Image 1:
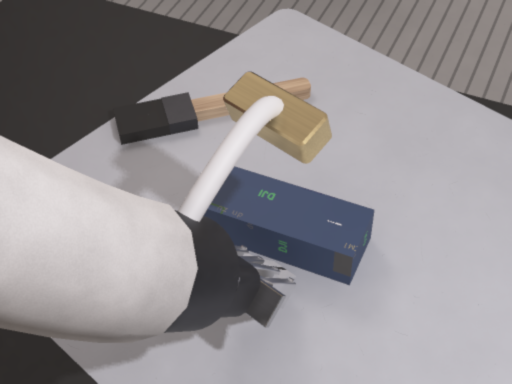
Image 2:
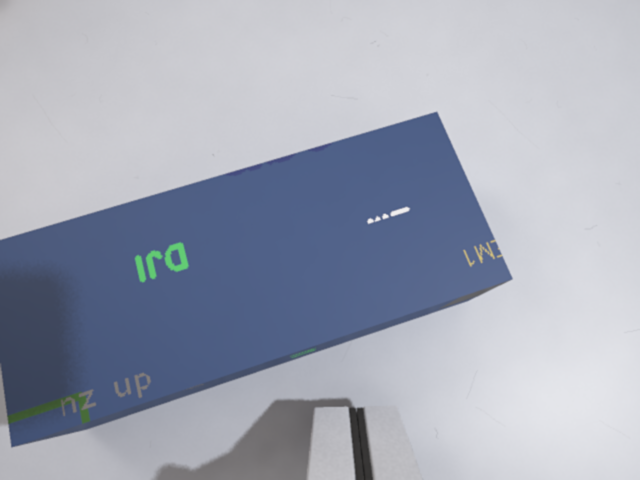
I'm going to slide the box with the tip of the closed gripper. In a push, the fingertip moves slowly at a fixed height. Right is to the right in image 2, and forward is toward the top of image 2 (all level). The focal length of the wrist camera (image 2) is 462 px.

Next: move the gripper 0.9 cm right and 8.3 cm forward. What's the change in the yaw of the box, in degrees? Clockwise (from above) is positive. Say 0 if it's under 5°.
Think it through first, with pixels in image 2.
The push goes from [355, 430] to [377, 151].
In image 2, it goes mostly up.
The center of mass is at [255, 276].
The push's line passes right of the center of mass.
Pushing up, right of the center of mass, turns it counterclockwise.
Answer: -42
